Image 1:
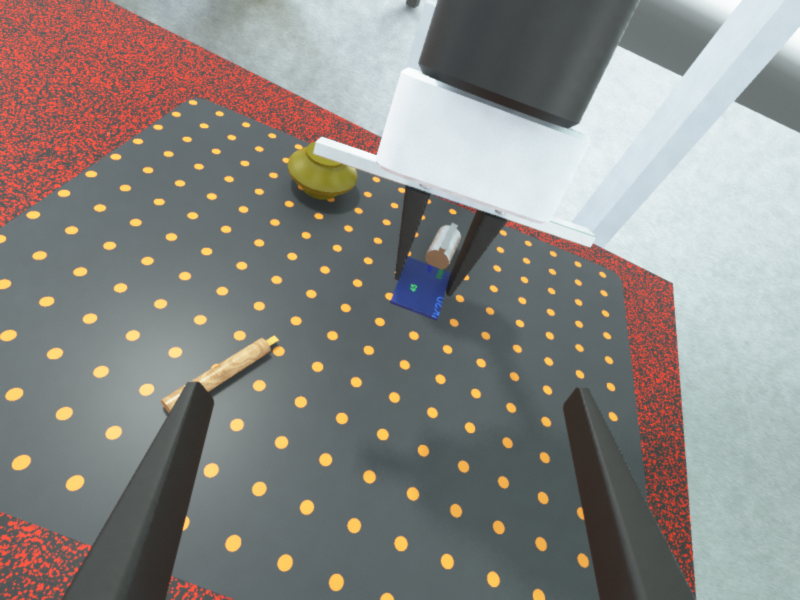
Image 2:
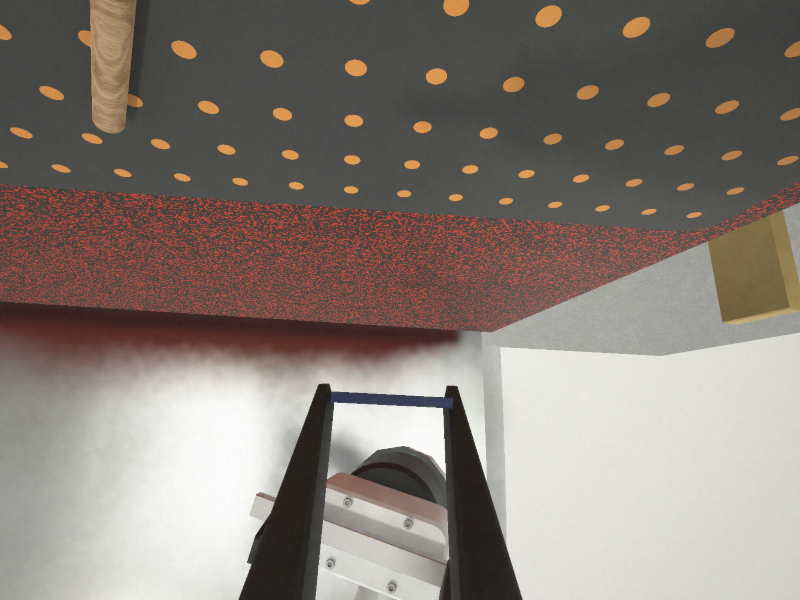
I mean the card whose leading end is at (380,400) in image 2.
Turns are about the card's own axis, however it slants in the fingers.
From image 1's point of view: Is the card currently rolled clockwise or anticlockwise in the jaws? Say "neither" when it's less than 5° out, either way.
neither
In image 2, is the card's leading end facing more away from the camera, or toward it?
away
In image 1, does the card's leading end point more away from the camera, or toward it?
toward
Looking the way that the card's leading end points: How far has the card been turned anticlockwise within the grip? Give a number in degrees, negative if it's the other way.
-2
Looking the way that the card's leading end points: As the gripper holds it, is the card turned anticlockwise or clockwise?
clockwise
